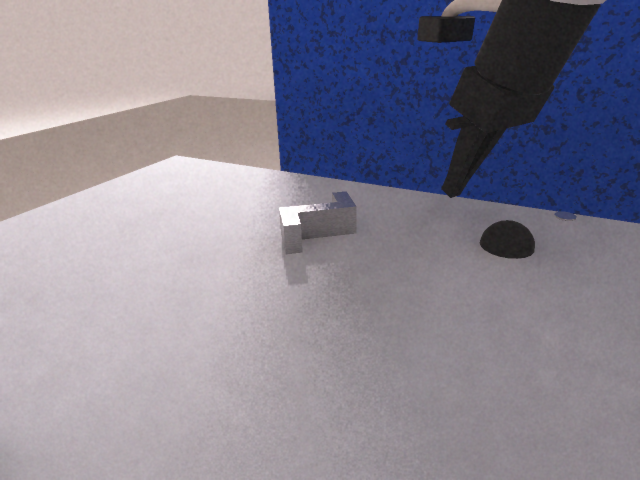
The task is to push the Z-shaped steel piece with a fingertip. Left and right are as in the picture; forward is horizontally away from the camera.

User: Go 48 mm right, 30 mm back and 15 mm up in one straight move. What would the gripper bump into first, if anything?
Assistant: Nothing
